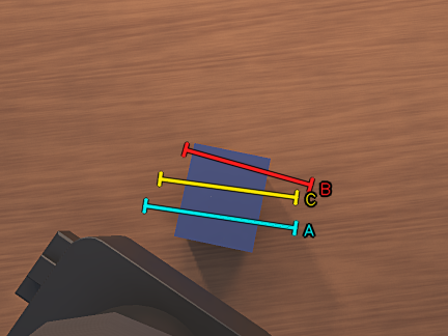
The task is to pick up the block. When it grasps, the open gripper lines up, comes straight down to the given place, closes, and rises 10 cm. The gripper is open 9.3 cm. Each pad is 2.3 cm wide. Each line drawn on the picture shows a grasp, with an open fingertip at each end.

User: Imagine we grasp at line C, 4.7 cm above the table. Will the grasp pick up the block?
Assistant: Yes.
